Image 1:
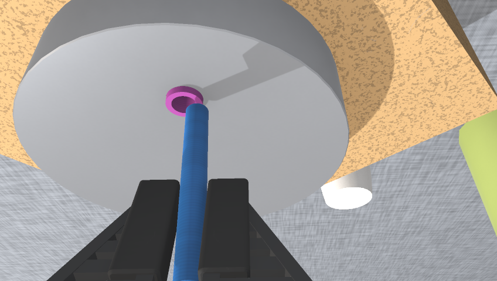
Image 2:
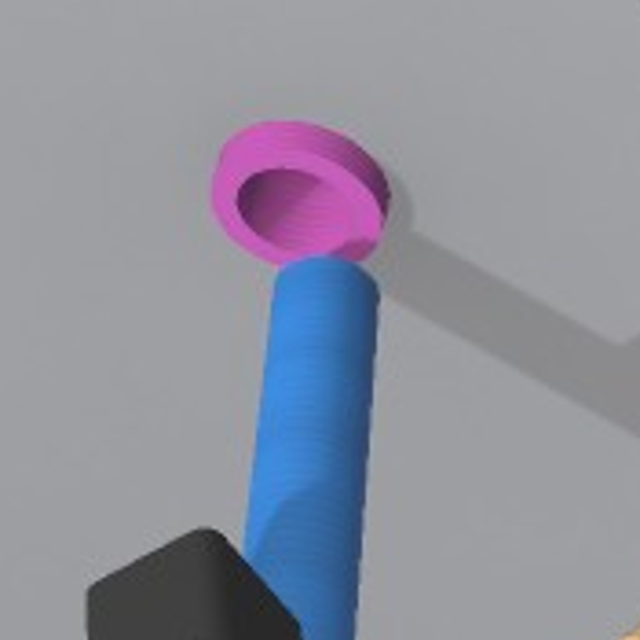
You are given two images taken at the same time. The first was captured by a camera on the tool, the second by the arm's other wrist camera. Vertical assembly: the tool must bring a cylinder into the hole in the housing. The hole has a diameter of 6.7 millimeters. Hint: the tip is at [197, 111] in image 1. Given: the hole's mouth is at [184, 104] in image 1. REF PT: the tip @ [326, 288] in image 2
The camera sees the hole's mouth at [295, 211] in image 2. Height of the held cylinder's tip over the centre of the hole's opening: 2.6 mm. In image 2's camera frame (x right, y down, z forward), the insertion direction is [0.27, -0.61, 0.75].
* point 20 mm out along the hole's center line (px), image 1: [177, 168]
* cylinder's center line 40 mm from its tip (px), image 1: [190, 250]
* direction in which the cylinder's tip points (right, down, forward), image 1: [-0.06, -0.72, 0.69]
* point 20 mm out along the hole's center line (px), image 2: [210, 508]
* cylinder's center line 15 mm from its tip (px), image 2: [305, 512]
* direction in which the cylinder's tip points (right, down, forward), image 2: [0.15, -0.59, 0.79]
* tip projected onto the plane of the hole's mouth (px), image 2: [336, 253]
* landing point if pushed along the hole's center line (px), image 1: [197, 103]
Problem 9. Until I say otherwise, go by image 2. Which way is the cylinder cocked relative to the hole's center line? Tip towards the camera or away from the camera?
away
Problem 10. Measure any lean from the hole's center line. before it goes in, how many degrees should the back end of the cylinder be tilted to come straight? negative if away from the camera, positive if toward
-3°
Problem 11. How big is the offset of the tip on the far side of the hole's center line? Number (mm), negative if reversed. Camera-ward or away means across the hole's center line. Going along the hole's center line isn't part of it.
2.4
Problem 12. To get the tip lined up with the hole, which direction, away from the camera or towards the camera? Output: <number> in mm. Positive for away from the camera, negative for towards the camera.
-2.4
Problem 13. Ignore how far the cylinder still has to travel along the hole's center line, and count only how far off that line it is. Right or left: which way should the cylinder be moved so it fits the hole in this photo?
left
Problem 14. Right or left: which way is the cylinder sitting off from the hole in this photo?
right
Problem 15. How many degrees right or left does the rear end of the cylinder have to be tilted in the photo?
7° left.
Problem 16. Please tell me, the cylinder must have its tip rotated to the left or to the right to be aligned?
To the right.
